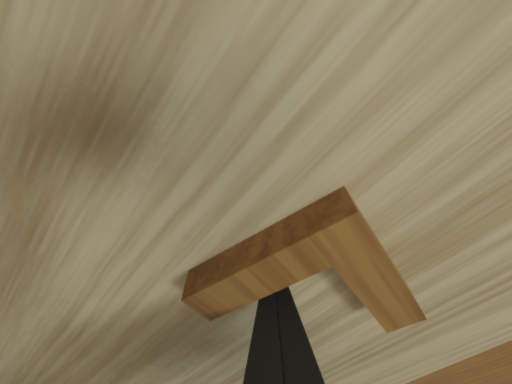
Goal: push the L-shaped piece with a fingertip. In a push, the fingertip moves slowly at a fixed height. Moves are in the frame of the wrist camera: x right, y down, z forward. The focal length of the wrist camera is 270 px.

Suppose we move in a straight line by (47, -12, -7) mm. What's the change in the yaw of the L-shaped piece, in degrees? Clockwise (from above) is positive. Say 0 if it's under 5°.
-10

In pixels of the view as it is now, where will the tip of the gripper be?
(379, 266)
